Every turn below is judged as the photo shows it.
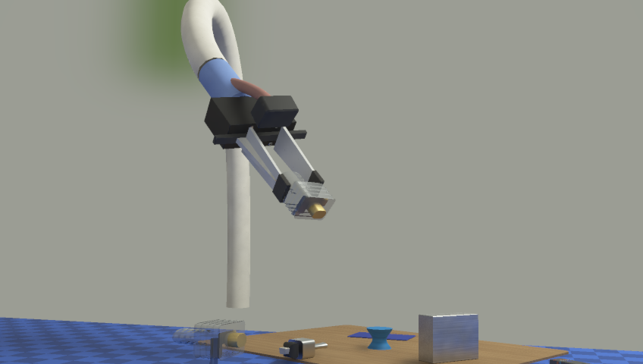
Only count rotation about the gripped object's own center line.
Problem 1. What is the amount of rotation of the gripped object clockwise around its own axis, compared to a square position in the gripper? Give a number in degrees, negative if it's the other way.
+13
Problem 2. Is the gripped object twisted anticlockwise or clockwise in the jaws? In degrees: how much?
Clockwise, 13°
